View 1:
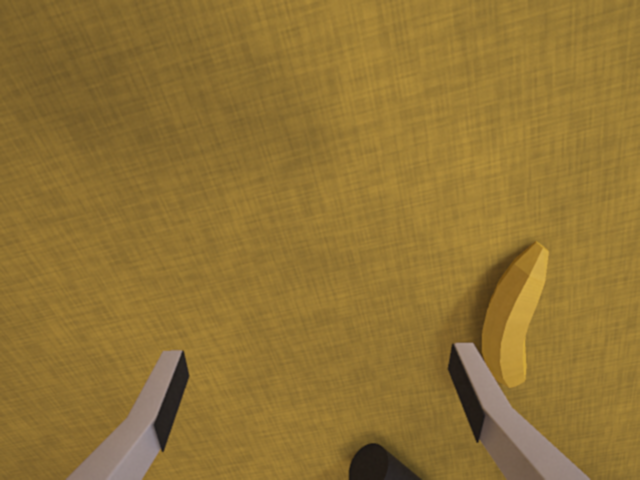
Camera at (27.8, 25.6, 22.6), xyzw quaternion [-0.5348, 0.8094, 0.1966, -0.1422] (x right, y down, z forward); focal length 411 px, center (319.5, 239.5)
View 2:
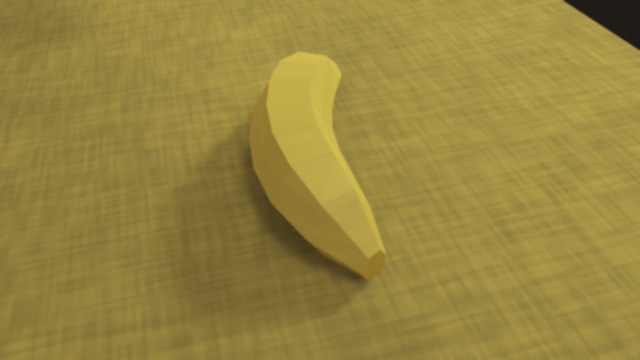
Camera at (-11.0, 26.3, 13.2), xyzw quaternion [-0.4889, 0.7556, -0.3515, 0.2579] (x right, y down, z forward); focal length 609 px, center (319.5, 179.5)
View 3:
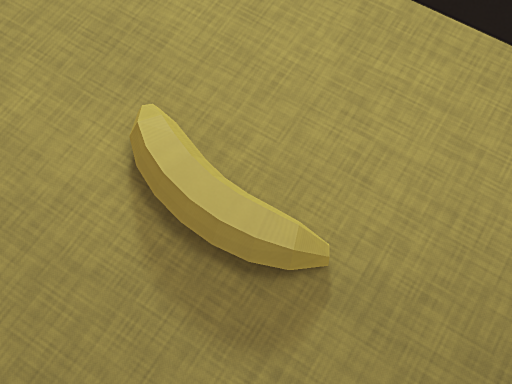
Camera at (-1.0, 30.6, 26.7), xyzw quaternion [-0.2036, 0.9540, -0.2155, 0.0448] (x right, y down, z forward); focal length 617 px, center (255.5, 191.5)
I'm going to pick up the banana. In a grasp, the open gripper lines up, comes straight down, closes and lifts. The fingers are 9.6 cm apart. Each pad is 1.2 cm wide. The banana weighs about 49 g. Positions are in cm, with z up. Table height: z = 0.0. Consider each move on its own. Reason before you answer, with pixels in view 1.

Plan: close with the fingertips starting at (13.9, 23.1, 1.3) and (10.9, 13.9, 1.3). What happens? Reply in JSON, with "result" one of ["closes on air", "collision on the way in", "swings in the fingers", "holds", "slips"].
Open fingertips: (441, 246) and (603, 232)
Their height above the table: 1.3 cm
Way in: clear.
Between the pads: nothing. They close 0.8 cm to the side of it.
Answer: {"result": "closes on air"}

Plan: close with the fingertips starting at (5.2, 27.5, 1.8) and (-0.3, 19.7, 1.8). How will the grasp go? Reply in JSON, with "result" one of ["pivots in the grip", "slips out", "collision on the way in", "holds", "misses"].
Open fingertips: (413, 371) and (538, 390)
Their height above the table: 1.8 cm
Way in: clear.
The fingers overlap it by 0.5 cm from their tips.
They meet a corner or a slope.
That's too steep for friction to hold.
Answer: {"result": "slips out"}

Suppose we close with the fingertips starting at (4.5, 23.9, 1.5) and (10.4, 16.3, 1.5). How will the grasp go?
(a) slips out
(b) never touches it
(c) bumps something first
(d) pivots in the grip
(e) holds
Open fingertips: (465, 359) and (566, 254)
Their height above the table: 1.5 cm
Way in: clear.
The fingers overlap it by 1.1 cm from their tips.
They meet a corner or a slope.
That's too steep for friction to hold.
Answer: a

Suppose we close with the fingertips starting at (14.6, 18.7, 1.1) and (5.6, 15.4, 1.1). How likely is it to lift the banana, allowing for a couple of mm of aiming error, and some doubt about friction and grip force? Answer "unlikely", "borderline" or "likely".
Open fingertips: (511, 207) and (585, 305)
Their height above the table: 1.1 cm
Way in: clear.
The fingers overlap it by 0.5 cm from their tips.
They meet a corner or a slope.
That's too steep for friction to hold.
Answer: unlikely
